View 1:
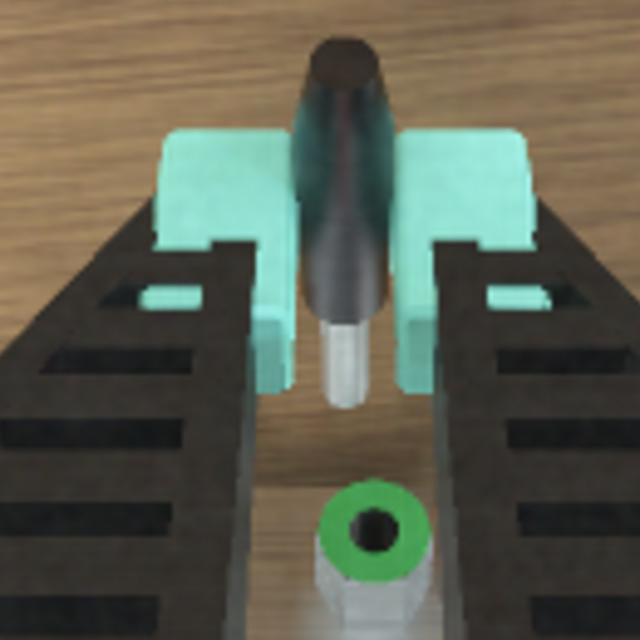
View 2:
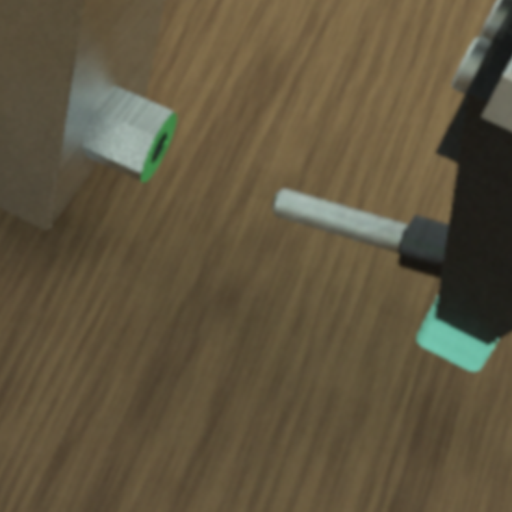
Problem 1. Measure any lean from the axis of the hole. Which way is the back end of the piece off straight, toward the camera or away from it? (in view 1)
Toward the camera, by 11°.
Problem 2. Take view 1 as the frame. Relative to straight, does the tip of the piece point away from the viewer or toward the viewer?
away
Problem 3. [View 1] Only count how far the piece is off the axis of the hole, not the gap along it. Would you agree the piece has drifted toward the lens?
No
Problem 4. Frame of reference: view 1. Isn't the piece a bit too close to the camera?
No
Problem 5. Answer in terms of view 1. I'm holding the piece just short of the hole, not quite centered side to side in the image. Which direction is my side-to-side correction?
Rightward.
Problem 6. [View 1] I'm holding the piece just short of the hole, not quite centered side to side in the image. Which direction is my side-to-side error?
Leftward.
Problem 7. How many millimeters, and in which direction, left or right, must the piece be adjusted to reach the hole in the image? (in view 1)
2.7 mm, right
